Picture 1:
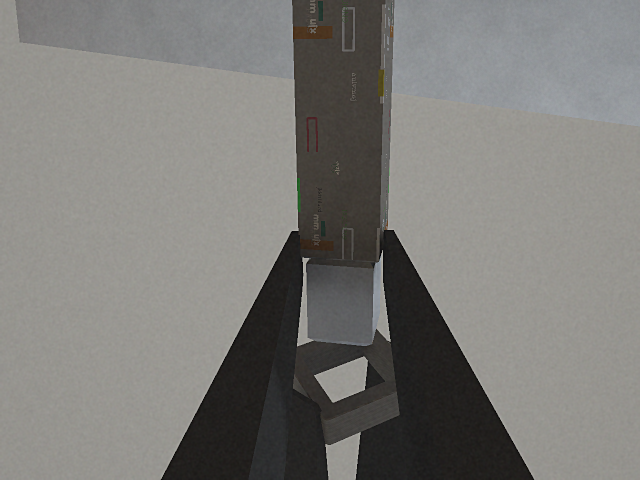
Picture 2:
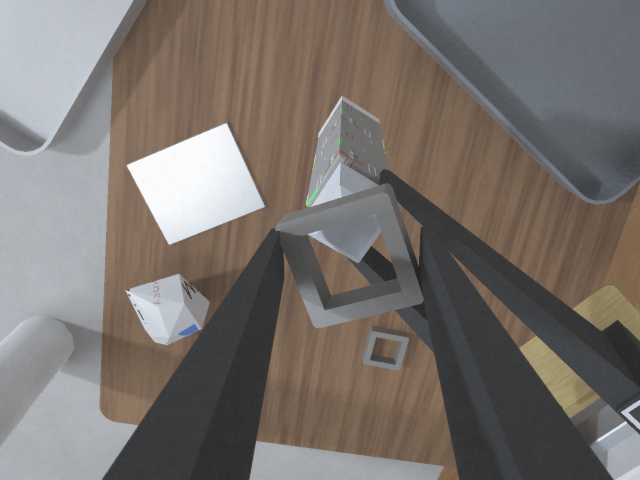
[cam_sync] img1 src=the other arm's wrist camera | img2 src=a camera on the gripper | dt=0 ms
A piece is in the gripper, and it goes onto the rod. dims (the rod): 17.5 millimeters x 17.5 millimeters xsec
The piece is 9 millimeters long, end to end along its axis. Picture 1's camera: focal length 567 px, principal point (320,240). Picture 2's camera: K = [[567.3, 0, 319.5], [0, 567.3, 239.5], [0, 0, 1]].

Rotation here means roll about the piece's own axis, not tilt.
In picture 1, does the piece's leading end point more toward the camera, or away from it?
toward

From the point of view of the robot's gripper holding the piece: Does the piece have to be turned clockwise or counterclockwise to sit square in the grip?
clockwise

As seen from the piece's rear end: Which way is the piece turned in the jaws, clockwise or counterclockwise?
counterclockwise

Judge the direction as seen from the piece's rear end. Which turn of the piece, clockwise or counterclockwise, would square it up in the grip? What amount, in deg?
clockwise, 19°
